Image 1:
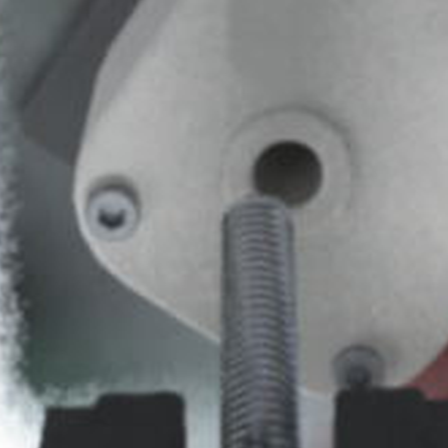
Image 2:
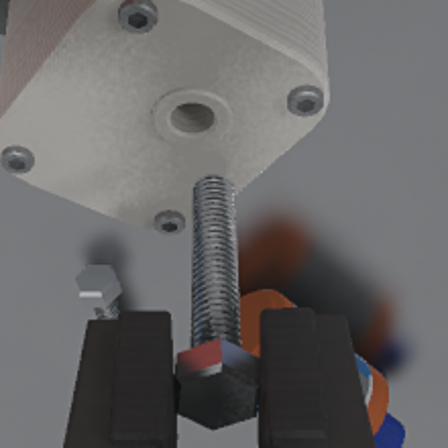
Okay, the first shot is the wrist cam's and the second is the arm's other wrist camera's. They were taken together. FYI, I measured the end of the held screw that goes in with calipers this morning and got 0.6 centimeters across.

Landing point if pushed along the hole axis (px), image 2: (213, 121)
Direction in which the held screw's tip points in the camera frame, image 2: [0.03, -0.70, 0.72]
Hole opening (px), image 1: (287, 176)
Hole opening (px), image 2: (192, 120)
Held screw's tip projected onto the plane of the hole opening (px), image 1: (254, 176)

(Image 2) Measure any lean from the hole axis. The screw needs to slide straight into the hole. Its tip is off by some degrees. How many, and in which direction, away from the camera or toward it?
17 degrees, away from the camera.

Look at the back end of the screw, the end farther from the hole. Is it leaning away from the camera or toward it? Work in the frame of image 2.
Toward it
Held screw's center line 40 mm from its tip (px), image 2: (216, 401)
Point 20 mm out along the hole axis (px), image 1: (295, 255)
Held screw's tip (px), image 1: (256, 222)

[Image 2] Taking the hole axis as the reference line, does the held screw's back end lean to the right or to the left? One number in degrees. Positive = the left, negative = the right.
0
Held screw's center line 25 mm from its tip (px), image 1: (260, 425)
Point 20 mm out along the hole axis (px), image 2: (191, 235)
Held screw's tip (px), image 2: (213, 190)

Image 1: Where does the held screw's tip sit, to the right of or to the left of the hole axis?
Left
